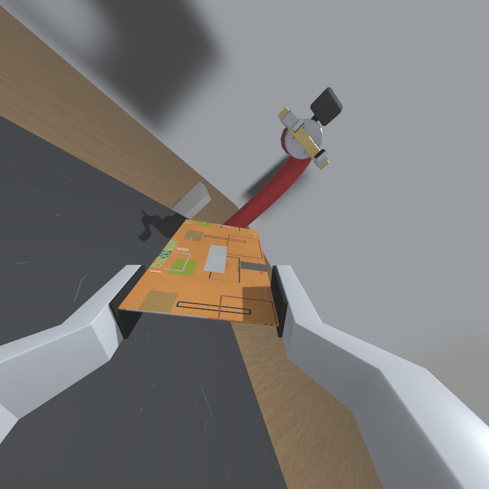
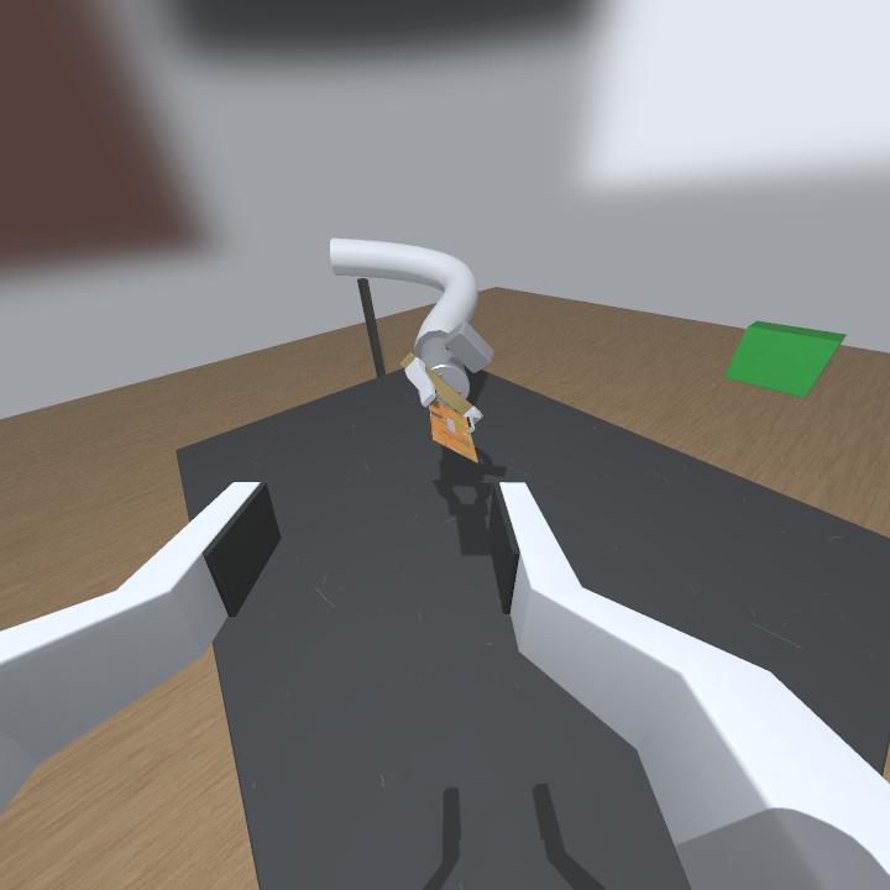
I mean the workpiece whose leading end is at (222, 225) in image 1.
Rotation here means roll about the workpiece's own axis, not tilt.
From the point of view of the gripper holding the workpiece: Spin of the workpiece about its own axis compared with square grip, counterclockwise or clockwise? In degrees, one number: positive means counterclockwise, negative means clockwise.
-9
